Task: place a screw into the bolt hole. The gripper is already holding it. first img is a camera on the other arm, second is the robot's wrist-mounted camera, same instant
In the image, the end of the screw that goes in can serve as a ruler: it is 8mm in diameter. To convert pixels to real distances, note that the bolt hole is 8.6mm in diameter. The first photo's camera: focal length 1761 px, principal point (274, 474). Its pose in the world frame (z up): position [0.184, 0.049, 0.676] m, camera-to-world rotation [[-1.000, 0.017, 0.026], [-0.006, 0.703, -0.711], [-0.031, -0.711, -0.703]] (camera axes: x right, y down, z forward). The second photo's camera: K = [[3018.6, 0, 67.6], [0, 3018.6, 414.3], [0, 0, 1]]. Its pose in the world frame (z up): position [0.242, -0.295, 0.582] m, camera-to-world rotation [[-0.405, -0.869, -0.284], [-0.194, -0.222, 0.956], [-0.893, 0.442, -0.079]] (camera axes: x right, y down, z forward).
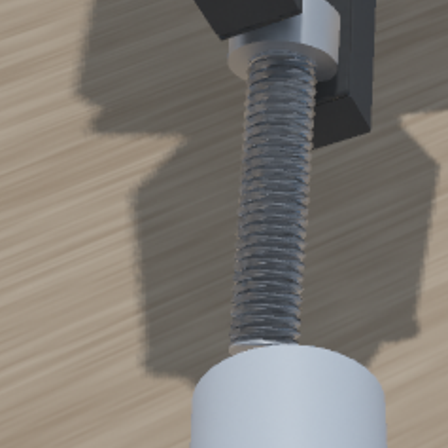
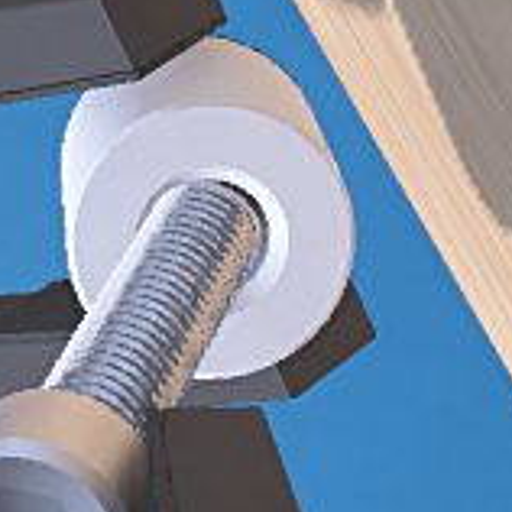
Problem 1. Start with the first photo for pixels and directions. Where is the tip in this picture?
(263, 354)
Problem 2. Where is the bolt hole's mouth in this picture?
(288, 402)
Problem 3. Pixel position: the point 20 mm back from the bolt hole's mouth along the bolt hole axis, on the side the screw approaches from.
(287, 259)
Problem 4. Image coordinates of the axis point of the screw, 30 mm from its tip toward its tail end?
(280, 96)
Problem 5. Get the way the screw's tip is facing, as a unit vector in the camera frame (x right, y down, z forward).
[-0.06, 0.98, -0.21]
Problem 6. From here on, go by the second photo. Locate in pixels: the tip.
(207, 229)
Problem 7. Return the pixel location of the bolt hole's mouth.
(211, 242)
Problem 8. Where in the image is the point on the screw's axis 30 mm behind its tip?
(80, 448)
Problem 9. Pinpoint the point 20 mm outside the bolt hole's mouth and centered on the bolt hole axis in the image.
(231, 319)
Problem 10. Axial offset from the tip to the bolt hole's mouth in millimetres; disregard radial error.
6.8 mm
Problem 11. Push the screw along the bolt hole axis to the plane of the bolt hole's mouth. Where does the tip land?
(201, 206)
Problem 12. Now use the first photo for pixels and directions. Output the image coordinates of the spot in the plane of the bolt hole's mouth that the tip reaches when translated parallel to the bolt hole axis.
(263, 405)
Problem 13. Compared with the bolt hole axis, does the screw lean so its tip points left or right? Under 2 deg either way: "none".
left
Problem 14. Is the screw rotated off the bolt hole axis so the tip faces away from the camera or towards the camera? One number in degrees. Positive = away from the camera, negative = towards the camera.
22
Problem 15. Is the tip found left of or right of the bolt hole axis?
left
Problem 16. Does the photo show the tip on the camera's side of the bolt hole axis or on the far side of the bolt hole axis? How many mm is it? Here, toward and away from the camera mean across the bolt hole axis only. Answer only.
far side, 0.5 mm
